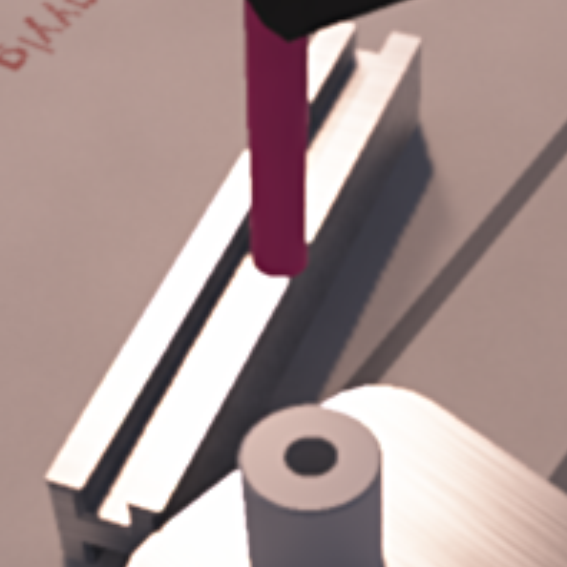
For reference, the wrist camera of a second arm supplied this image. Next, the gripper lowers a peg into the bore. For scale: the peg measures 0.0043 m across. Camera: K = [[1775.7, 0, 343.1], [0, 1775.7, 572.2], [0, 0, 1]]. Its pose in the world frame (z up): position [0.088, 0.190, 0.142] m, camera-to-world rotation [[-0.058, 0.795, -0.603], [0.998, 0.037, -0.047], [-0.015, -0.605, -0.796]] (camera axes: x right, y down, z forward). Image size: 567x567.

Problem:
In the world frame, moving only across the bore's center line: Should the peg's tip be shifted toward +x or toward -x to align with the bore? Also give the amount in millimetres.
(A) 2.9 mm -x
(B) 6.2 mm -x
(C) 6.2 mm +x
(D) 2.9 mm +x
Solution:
A

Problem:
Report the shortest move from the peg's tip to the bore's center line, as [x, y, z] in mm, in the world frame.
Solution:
[-2.9, 1.4, 0.0]

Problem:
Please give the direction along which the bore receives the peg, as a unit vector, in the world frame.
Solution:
[0.00, 0.00, -1.00]

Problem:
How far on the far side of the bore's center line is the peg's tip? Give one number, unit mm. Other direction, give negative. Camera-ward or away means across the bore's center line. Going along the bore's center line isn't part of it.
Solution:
-2.8

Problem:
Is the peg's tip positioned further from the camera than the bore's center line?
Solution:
no

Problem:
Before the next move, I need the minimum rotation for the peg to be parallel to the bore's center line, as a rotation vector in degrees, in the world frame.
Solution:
[2, 1, 0]
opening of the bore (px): (311,456)
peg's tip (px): (279,260)
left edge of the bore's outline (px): (283,457)
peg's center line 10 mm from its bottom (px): (278,153)
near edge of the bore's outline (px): (312,477)
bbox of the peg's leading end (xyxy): [251, 241, 307, 279]
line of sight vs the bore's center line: 41 degrees
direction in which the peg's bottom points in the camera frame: [-0.02, 0.62, 0.79]
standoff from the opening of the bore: 25.8 mm
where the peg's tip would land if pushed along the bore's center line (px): (292,481)
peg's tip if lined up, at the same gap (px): (301,234)
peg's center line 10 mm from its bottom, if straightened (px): (273,154)
